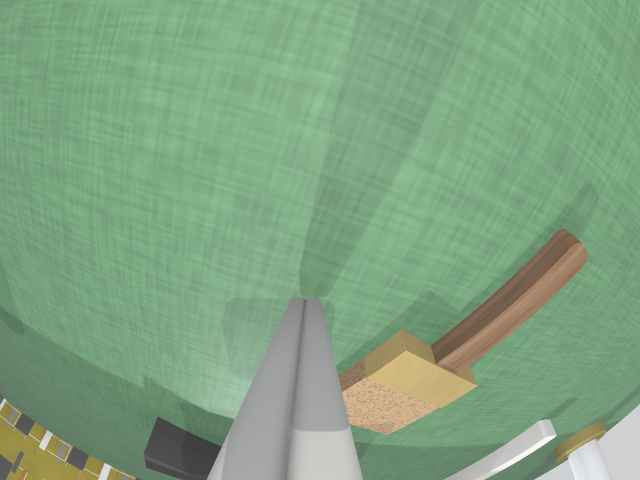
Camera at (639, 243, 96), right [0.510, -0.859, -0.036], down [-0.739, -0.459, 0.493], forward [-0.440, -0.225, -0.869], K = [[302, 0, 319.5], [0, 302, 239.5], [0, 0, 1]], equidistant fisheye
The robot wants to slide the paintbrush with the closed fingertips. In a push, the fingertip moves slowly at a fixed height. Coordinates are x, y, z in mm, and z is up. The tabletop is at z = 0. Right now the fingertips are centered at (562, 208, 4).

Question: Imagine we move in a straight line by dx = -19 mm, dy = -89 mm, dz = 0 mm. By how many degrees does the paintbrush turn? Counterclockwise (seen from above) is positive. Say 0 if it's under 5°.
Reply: 31

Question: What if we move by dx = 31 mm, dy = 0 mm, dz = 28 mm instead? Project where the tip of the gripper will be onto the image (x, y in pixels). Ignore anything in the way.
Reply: (351, 307)

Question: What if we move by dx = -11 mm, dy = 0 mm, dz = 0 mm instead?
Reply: (293, 324)
